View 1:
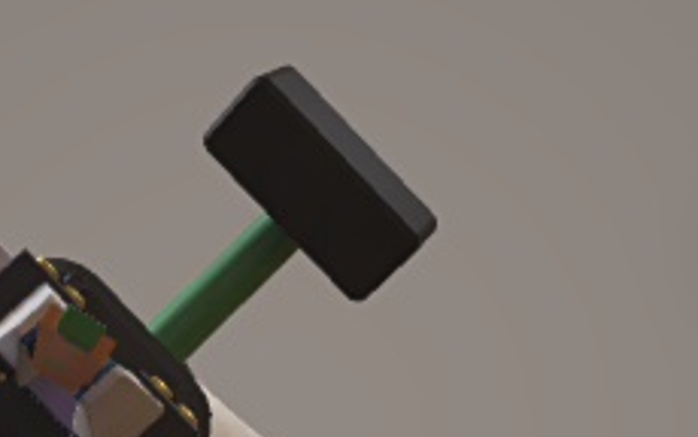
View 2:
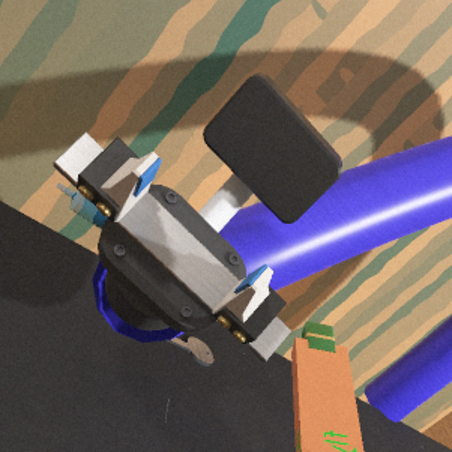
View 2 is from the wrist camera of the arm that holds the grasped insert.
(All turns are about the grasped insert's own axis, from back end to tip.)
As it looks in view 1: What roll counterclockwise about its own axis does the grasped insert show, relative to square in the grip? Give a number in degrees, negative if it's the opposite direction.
16
